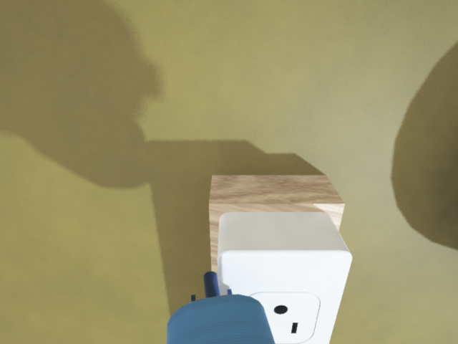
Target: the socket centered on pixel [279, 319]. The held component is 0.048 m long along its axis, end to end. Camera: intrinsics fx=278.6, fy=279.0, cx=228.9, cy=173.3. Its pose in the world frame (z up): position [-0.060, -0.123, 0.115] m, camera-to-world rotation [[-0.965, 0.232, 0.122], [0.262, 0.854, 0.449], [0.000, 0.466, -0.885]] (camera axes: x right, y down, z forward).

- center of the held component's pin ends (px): (210, 287)
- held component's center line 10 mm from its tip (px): (214, 312)
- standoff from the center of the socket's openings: 1.7 mm
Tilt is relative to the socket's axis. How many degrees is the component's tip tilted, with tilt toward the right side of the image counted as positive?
-9.9°
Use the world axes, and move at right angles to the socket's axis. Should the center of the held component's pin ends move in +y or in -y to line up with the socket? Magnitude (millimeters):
26.1 mm +y
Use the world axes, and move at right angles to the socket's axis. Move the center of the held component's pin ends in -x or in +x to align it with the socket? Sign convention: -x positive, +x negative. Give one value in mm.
19.7
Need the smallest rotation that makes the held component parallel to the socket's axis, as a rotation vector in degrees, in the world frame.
[3, 10, 0]
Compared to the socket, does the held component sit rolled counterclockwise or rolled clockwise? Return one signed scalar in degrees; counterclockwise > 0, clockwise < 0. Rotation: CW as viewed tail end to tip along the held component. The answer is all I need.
1.0
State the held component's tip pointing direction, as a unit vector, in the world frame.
[0.17, -0.05, -0.98]
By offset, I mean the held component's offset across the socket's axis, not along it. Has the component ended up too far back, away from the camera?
No
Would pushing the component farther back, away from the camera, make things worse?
No
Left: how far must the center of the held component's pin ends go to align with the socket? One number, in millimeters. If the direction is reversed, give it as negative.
-24.3
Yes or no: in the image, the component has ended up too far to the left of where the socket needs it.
Yes
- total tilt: 10.0°
